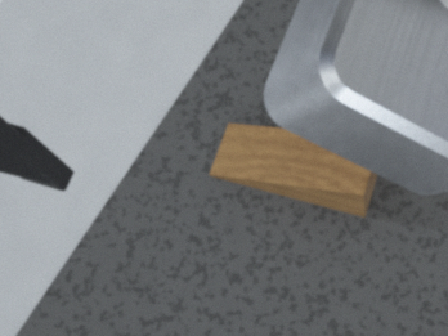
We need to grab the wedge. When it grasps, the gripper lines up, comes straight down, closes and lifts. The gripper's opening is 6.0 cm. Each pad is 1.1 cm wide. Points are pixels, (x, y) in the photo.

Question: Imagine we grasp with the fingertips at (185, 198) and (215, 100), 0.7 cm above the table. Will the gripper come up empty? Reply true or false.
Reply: true
